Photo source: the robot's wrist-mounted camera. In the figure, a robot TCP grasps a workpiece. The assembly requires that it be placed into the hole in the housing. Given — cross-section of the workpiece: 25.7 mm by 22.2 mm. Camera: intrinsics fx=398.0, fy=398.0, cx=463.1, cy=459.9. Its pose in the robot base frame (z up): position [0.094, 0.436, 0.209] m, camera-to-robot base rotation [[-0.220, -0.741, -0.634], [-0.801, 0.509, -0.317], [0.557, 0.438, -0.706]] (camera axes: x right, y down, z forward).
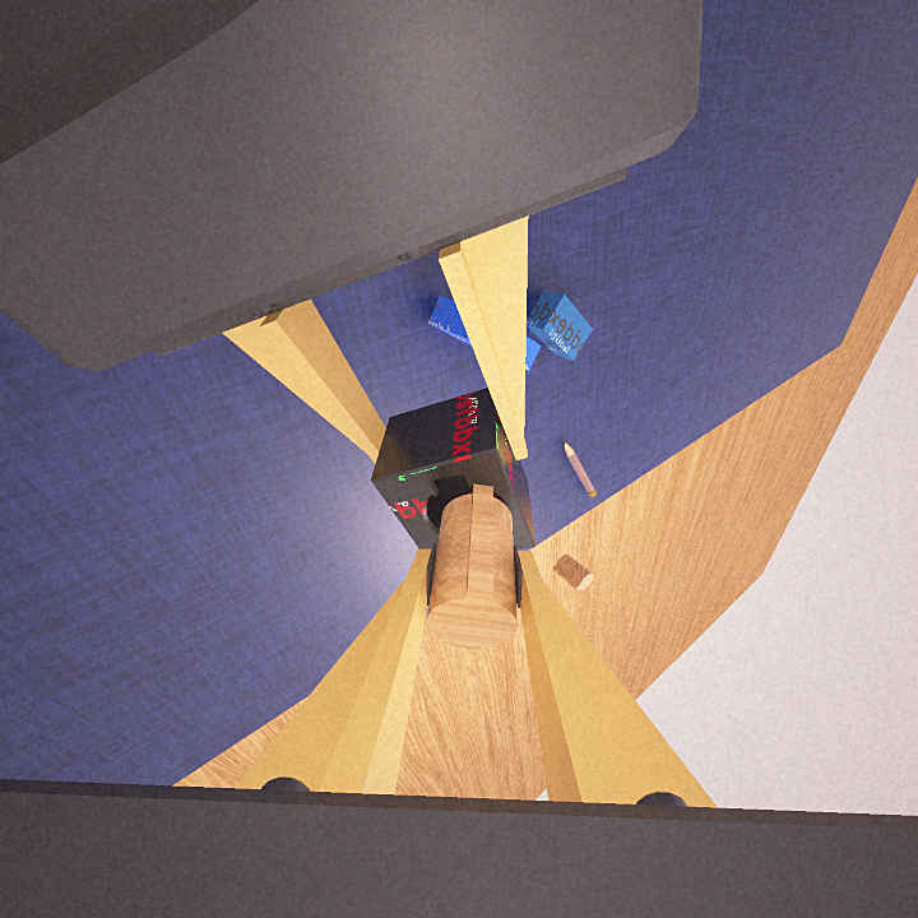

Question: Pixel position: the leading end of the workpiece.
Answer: (476, 519)
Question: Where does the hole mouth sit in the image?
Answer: (465, 514)
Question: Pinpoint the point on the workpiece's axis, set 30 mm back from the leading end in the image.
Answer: (472, 604)
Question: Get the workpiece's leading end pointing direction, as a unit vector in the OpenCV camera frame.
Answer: [0.06, -0.60, 0.80]
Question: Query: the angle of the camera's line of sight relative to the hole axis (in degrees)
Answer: 49°
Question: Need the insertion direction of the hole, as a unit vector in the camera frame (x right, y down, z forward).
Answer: [0.03, -0.66, 0.75]
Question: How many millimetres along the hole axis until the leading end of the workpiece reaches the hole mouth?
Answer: 1.2 mm
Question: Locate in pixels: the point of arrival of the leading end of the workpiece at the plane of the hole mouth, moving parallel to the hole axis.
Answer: (476, 517)
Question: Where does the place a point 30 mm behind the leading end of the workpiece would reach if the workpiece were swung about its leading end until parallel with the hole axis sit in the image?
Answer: (475, 608)
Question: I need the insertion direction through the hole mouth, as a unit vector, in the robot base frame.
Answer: [0.00, -0.60, -0.80]
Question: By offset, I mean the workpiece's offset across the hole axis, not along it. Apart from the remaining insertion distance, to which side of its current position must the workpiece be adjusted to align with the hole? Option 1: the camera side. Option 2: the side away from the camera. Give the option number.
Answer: 1
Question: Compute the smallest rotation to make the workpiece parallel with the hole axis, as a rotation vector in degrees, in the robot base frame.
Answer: [1, -3, 2]
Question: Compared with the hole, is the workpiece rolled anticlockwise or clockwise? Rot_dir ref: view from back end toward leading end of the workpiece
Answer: Clockwise
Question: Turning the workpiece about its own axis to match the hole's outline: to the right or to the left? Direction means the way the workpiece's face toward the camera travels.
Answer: Left
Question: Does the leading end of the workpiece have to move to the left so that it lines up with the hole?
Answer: Yes
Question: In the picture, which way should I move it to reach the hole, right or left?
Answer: left
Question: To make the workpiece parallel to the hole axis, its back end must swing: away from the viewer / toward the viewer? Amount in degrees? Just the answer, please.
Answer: Away, 4°
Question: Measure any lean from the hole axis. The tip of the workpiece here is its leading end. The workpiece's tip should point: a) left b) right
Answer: a
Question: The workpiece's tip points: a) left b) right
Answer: b
